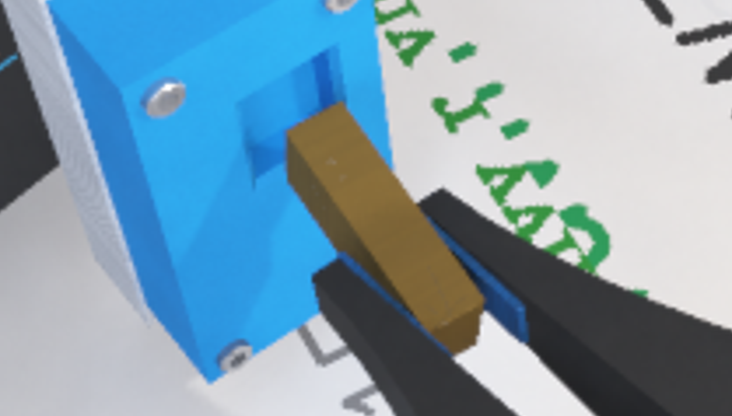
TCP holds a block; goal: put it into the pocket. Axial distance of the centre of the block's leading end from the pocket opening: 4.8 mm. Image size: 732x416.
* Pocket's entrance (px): (295,119)
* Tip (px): (312,140)
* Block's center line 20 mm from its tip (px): (383,239)
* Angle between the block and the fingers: 16°
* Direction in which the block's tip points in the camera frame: [-0.58, -0.77, 0.29]
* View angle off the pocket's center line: 59°
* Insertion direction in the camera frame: [-0.63, -0.67, 0.38]
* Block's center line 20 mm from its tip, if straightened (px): (388,227)
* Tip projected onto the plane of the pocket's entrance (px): (295,119)
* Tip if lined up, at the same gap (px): (313,139)

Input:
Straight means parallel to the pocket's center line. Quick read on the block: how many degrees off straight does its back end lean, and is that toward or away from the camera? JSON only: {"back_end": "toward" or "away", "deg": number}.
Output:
{"back_end": "away", "deg": 6}

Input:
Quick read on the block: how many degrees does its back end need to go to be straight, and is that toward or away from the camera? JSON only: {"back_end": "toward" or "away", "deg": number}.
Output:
{"back_end": "toward", "deg": 6}

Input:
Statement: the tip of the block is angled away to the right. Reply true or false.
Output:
true

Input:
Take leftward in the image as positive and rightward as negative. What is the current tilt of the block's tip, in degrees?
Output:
-5°

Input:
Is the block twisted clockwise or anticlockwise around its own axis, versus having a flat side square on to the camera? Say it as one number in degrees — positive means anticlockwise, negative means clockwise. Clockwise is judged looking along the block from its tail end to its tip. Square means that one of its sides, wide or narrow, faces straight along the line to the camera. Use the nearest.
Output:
-16
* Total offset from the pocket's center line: 0 mm
